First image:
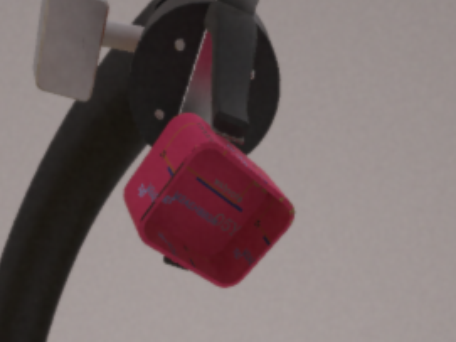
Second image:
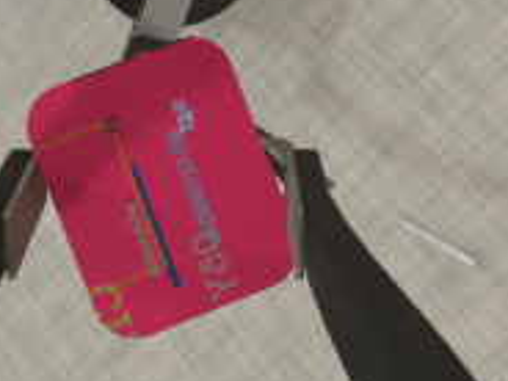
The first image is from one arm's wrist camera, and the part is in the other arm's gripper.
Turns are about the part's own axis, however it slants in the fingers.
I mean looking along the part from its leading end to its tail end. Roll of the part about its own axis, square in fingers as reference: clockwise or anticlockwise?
Clockwise

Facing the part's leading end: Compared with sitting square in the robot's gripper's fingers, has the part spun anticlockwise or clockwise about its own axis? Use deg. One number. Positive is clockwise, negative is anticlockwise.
+21

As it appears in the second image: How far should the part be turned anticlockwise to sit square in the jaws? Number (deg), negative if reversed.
-21

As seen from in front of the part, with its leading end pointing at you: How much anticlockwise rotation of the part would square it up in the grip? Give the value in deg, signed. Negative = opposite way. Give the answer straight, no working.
+21
